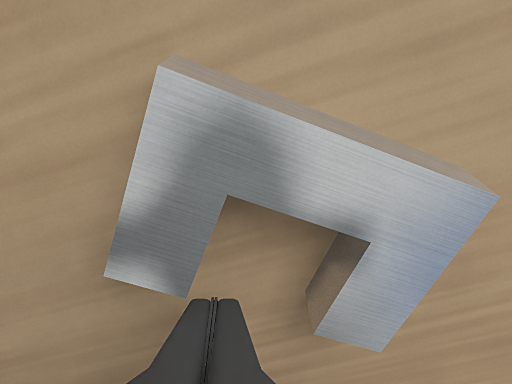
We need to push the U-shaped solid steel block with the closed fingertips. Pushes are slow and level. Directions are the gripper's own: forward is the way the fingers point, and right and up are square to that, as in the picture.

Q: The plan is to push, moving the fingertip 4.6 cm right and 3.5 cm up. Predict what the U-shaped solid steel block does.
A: It slides, and turns counterclockwise by about 25° (seen from above).
